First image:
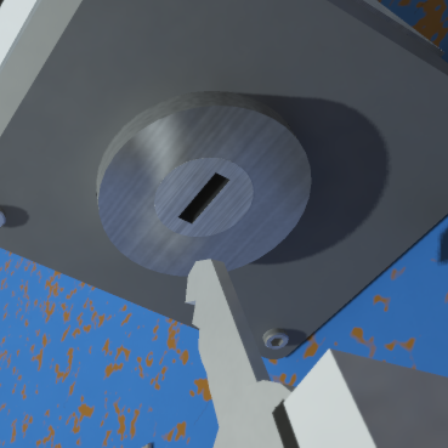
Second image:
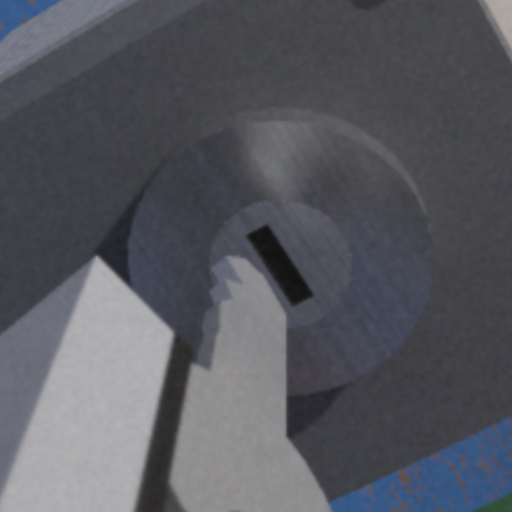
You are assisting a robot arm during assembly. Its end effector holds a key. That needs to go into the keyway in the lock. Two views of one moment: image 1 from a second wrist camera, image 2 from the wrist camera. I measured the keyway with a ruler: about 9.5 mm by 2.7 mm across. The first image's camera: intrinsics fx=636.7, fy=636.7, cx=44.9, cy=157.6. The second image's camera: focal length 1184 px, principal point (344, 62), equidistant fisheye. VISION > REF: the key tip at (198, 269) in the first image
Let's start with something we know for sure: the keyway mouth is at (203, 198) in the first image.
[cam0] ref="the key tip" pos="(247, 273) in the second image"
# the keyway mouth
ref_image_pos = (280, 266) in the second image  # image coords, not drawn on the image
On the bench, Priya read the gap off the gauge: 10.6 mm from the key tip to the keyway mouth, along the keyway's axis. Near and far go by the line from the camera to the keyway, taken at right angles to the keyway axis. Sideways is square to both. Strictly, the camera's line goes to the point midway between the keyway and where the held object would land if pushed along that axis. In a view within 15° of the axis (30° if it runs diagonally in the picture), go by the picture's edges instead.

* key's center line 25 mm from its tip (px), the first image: (251, 425)
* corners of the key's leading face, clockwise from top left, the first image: (196, 261), (208, 264), (200, 278), (188, 275)
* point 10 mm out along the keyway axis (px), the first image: (218, 242)
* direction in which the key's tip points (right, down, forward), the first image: [-0.02, -0.51, 0.86]
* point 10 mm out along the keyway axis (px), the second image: (276, 311)
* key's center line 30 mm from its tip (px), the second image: (235, 472)
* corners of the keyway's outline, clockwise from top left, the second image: (245, 235), (267, 223), (314, 295), (292, 307)
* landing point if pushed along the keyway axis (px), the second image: (253, 227)
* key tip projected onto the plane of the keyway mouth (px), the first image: (184, 222)
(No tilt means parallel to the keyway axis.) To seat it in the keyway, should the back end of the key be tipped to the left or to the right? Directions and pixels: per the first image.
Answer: left
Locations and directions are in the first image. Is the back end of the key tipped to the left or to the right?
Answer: right
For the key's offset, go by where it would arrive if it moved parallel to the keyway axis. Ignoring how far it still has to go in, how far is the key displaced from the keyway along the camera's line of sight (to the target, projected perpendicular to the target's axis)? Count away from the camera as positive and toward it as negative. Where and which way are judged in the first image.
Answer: +3.4 mm
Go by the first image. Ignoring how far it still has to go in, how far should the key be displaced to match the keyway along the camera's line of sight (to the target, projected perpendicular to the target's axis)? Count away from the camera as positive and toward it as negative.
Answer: -3.4 mm
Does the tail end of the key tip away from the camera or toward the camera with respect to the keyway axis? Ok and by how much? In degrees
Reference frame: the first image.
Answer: toward, 2 degrees
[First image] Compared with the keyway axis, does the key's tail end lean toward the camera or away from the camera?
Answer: toward
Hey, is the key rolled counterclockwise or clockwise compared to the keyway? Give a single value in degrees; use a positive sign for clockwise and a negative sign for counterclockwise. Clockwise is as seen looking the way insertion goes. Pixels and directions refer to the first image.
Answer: -11
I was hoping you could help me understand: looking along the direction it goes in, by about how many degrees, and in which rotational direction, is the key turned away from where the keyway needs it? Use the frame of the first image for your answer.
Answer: 11° counterclockwise
